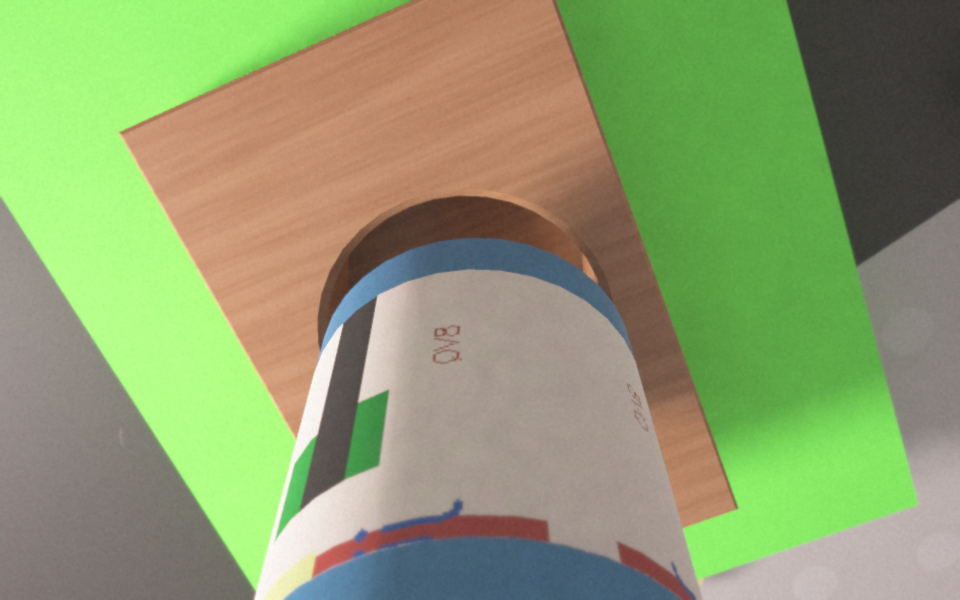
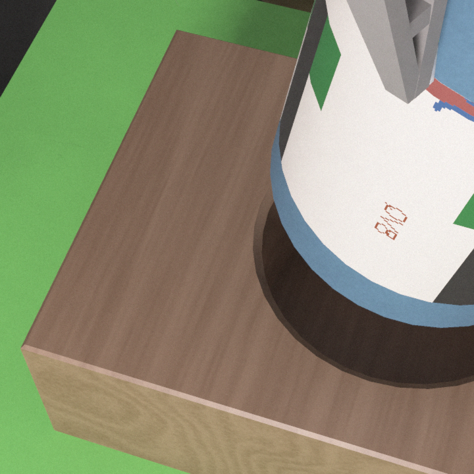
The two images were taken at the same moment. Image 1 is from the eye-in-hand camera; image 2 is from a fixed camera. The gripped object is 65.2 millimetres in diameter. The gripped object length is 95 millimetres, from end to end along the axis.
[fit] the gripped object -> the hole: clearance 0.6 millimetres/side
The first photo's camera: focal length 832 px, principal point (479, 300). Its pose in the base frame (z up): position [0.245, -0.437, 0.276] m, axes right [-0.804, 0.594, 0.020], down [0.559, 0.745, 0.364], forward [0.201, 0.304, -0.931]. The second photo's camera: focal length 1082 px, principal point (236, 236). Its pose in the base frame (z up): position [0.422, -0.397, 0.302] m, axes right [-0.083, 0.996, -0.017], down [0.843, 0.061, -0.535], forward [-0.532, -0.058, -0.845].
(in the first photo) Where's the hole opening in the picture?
(466, 334)
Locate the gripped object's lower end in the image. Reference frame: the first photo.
(476, 369)
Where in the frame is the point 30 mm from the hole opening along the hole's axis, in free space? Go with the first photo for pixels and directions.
(467, 394)
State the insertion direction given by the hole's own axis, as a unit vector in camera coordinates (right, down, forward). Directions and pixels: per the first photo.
[-0.02, -0.36, 0.93]
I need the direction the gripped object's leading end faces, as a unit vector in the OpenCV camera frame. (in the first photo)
[-0.01, -0.53, 0.85]
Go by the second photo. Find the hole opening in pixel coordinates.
(409, 244)
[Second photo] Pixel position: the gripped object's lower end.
(423, 184)
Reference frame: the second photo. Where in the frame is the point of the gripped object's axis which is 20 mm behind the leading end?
(451, 135)
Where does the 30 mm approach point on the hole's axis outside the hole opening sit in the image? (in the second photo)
(427, 165)
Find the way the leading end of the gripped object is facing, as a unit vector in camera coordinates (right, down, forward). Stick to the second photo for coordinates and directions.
[-0.12, 0.42, 0.90]
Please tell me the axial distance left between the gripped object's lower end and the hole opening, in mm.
21
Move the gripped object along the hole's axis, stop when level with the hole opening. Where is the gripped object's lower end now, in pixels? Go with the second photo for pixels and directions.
(411, 236)
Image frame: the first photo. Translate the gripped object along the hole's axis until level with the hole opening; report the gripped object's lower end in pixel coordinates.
(475, 330)
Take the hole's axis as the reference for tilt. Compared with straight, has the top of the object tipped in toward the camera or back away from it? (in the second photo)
It has tipped 5 degrees in toward the camera.
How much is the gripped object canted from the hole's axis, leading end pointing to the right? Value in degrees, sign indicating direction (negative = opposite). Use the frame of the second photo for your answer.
-9
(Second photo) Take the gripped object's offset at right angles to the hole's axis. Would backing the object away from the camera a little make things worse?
Yes
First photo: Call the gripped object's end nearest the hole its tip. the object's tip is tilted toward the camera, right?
yes
